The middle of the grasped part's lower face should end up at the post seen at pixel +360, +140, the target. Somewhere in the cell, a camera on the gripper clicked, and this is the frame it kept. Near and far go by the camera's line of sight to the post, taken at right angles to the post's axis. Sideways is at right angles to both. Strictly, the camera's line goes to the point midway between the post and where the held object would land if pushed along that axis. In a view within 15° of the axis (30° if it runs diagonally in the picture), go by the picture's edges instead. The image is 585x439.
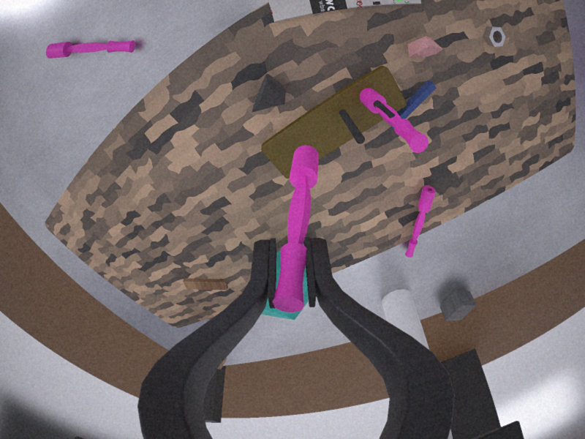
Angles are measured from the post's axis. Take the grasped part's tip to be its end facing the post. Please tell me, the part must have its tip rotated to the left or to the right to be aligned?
To the left.
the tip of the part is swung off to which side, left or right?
right
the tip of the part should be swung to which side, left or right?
left
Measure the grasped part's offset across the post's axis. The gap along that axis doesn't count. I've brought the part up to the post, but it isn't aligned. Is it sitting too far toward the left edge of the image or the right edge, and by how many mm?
The left edge, 30 mm
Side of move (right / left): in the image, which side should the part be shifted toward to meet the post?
Right
